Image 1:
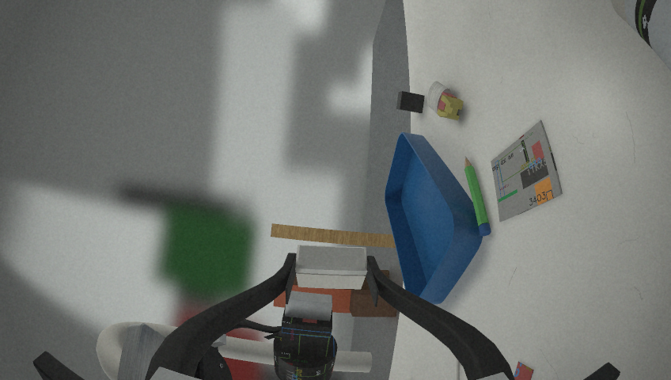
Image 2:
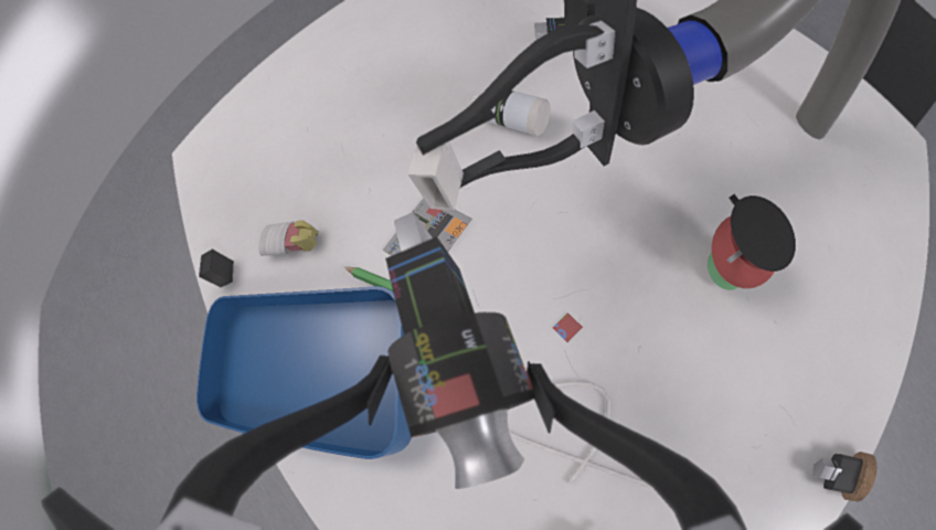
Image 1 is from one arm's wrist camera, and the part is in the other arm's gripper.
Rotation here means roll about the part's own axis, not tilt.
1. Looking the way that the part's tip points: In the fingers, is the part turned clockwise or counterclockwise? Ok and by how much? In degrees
18° counterclockwise

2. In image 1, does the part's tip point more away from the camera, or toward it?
toward
